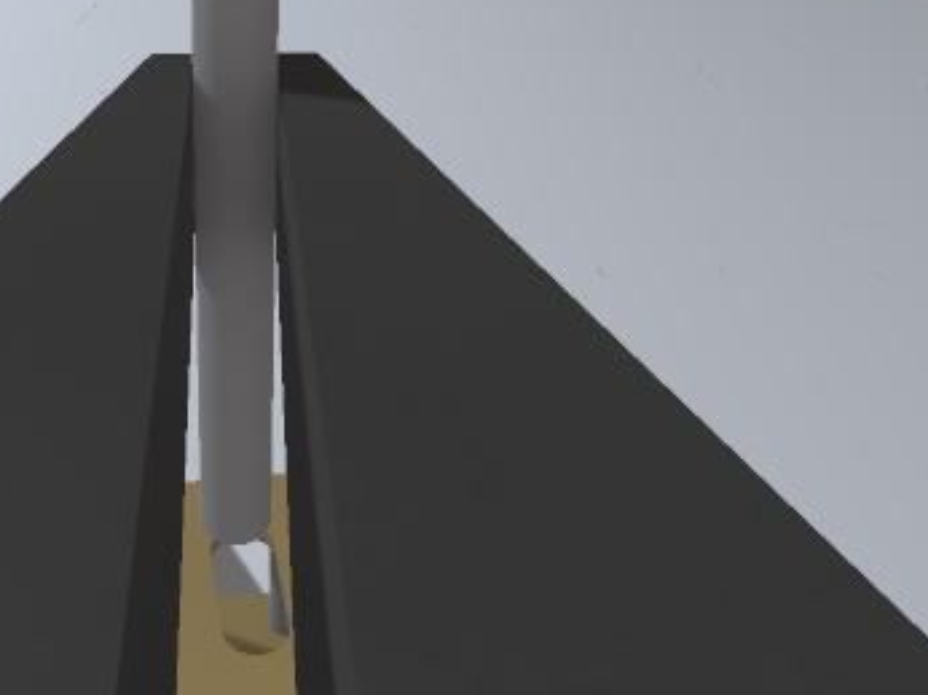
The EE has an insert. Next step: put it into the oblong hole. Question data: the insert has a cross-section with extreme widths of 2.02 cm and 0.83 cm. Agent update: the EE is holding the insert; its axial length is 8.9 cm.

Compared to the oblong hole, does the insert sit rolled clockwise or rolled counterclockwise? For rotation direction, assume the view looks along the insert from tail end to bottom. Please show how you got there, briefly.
Across its bottom, its midline runs from (201, 480) to (269, 480)
Matched to the oblong hole, that would run from (201, 483) to (269, 477)
So it's rolled about 7° clockwise
Answer: Clockwise
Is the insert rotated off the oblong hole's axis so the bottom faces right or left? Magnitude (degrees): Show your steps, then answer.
Bottom at (235, 480)
50 mm back along its center line: (235, 117)
If it were straight, that would be at (235, 117)
The difference has a component of 0.0 px right
At about 9.49 px/mm, that's 0.0 / 9.49 = 0.0 mm
Its tail end leans asin(0.0 / 50) = 0° that way
Answer: 0°
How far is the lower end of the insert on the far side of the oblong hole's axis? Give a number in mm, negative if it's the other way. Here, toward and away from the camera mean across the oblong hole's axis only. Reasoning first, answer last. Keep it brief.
Bottom at (235, 480), oblong hole at (249, 585)
Gap along the axis ≈ 18.9 mm
Pushed straight in, it lands at (235, 591)
Its miss has a component of 6.4 px towards the camera
Scale that way ≈ 6.35 px/mm
Offset = 6.4 / 6.35 = 1.0 mm
Answer: -1.0
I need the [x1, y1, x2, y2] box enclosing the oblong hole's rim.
[211, 524, 290, 654]
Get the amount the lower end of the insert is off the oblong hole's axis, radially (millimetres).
2.0 mm
